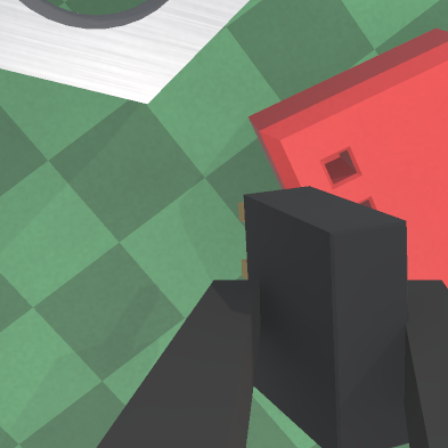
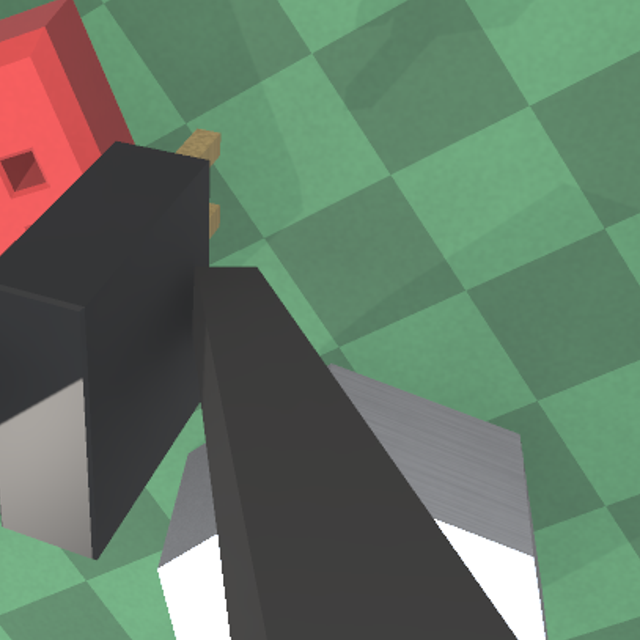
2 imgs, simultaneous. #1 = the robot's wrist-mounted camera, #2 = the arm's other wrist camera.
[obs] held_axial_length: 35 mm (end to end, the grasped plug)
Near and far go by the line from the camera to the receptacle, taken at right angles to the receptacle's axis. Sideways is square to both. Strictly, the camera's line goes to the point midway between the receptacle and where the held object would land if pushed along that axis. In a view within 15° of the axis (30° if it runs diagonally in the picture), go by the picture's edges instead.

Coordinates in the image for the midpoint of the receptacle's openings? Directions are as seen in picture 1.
[362, 217]
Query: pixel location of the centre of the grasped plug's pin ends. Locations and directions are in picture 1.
[249, 266]
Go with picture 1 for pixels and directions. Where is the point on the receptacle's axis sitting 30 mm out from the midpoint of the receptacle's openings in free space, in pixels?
[432, 295]
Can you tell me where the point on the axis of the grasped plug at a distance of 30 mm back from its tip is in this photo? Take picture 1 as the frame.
[352, 330]
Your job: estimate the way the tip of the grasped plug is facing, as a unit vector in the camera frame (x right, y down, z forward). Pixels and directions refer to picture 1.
[-0.45, -0.15, 0.88]
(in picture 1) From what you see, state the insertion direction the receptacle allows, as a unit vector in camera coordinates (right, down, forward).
[-0.22, -0.25, 0.94]
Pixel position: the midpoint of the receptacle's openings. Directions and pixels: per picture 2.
[52, 240]
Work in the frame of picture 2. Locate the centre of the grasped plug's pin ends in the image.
[208, 213]
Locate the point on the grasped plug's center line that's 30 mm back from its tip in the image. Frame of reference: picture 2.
[66, 392]
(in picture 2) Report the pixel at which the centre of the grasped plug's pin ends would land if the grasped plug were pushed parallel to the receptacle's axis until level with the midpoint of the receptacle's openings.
[210, 207]
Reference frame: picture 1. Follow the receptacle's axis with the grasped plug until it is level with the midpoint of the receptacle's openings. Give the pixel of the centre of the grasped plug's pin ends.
[248, 264]
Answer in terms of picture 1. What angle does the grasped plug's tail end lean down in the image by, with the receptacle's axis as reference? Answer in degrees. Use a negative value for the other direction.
-5
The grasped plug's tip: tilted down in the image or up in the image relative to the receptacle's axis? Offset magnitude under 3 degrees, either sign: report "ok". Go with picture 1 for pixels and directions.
Down
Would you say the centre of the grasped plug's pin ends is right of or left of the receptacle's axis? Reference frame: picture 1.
Left
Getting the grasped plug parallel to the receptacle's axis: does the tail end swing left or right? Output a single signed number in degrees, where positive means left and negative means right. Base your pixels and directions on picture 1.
14
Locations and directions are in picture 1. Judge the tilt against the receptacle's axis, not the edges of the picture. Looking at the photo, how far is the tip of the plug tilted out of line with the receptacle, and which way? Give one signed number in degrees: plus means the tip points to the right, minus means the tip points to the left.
-14°
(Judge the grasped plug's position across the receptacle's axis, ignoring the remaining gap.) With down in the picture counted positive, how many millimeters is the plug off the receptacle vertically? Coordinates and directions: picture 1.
5.6 mm
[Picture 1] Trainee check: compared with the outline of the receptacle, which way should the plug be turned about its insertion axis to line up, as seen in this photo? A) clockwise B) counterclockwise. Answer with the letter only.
B
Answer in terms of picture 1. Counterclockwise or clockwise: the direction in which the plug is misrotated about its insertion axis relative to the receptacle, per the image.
clockwise
